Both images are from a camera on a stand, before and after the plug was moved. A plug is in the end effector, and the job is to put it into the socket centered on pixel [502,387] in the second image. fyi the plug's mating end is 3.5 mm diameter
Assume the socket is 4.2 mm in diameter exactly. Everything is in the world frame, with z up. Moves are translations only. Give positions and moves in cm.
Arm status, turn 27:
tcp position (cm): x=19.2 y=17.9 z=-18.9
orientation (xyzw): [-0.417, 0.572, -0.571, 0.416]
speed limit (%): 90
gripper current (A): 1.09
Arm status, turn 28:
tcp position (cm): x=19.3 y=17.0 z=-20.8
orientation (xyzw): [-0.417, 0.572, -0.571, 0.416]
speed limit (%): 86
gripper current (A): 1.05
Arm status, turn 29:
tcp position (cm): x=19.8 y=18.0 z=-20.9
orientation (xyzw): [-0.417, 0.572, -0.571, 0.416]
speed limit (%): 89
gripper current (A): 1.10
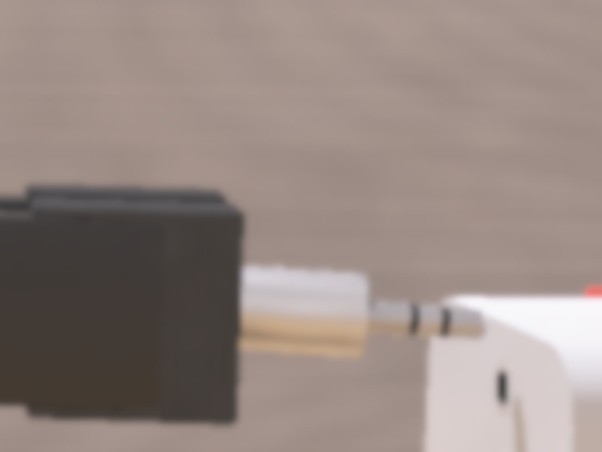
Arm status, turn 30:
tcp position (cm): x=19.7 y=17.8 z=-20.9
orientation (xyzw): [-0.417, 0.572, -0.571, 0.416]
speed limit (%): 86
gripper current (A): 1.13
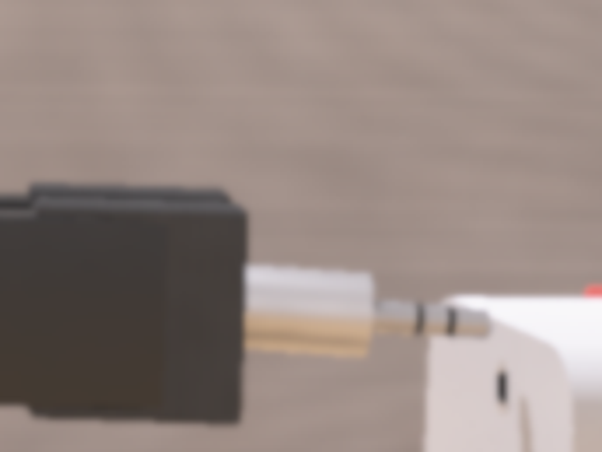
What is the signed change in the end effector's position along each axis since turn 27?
x=0.5 y=-0.1 z=-2.0
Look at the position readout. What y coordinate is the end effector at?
17.8
